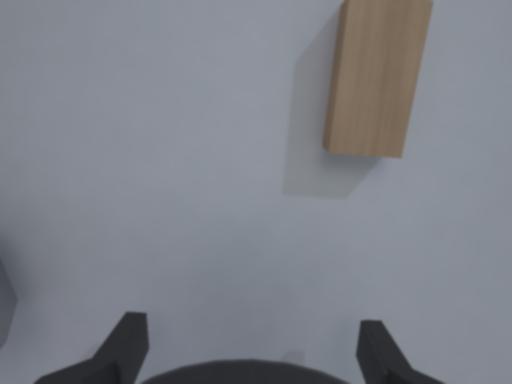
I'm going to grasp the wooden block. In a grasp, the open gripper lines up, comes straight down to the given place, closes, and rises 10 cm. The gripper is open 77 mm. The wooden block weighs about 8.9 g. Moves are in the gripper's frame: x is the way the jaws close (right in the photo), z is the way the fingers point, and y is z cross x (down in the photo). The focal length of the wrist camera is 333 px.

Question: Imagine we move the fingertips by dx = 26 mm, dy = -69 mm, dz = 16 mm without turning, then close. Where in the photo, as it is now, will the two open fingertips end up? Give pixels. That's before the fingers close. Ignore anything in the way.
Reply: [224, 139] and [443, 146]

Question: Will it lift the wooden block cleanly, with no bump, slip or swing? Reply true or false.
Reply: true

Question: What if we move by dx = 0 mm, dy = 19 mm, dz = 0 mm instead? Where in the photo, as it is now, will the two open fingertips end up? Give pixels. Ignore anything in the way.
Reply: [151, 372] and [351, 378]
